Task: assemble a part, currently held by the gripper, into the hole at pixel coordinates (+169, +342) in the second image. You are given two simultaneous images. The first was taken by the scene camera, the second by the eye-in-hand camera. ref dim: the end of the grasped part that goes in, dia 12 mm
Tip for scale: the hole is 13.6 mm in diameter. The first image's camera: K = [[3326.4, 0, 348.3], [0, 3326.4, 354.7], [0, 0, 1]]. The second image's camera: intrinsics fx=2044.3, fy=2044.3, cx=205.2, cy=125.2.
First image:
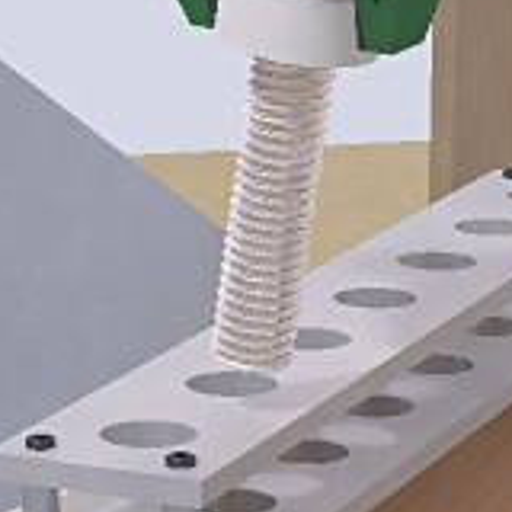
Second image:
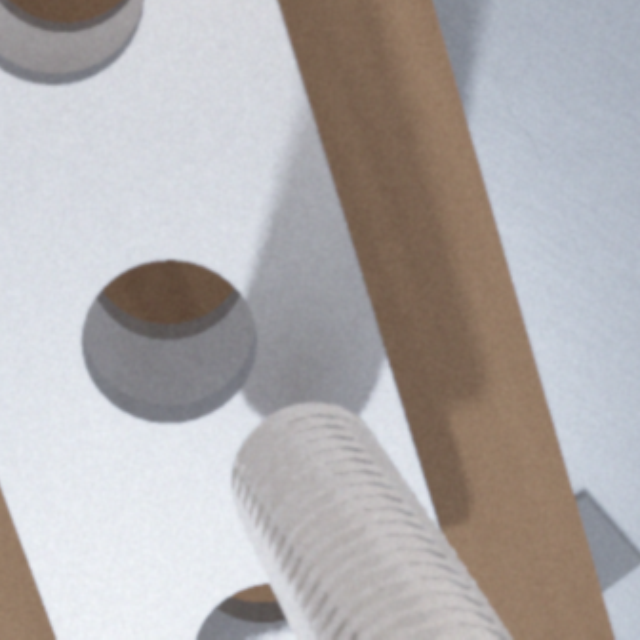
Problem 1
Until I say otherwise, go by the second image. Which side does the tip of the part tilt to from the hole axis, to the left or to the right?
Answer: left

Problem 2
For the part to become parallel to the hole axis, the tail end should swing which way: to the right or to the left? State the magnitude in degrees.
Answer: left, 10.0°

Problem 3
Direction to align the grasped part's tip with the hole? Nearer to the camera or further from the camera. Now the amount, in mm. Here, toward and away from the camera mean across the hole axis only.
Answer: nearer, 9 mm

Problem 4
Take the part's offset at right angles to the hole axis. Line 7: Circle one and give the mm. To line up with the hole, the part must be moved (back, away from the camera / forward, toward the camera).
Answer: Forward, toward the camera, 9 mm

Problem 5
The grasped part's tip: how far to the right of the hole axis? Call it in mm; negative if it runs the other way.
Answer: +9

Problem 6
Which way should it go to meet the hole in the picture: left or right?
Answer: Left

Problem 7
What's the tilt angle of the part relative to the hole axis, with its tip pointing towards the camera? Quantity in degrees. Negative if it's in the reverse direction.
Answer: +1.3

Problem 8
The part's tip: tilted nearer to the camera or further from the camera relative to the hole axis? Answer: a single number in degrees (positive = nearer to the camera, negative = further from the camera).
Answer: +1.3
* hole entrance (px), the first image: (231, 383)
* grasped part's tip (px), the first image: (250, 357)
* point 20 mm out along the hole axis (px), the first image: (232, 249)
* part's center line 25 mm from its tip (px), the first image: (275, 191)
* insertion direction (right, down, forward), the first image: [-0.02, 0.97, 0.26]
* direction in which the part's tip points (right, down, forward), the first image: [-0.15, 0.92, 0.36]
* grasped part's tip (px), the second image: (305, 472)
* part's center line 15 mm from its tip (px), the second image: (358, 566)
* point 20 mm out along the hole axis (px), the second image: (170, 450)
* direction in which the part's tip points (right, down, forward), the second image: [-0.20, -0.26, 0.94]
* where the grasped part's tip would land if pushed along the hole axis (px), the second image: (298, 433)
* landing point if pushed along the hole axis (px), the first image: (250, 407)
